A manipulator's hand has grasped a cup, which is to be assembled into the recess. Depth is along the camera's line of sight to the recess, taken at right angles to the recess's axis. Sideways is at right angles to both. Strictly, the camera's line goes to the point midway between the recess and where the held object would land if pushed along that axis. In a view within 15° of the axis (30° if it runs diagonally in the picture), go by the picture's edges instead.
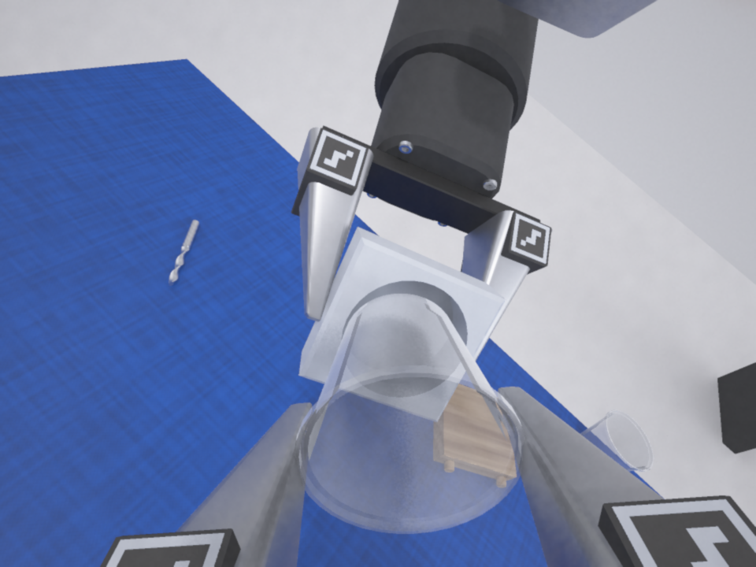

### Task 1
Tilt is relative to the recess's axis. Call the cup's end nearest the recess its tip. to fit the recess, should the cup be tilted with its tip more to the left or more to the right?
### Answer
left

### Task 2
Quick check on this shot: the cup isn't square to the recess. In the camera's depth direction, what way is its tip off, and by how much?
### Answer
Toward the camera, 7.2°

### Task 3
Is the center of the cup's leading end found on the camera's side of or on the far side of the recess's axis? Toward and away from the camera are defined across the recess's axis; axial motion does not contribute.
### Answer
camera's side

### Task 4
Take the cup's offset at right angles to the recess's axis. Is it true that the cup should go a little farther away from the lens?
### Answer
Yes
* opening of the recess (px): (405, 341)
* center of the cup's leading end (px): (399, 341)
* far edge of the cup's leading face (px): (415, 381)
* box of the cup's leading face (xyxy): [344, 293, 453, 383]
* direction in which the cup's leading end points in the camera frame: [-0.01, -0.46, 0.89]
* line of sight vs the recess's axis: 27.6°
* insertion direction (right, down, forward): [-0.11, -0.30, 0.95]

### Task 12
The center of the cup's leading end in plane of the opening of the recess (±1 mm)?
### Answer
no
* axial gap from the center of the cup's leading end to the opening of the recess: 10.1 mm
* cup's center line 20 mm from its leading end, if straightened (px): (412, 376)
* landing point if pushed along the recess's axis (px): (394, 327)
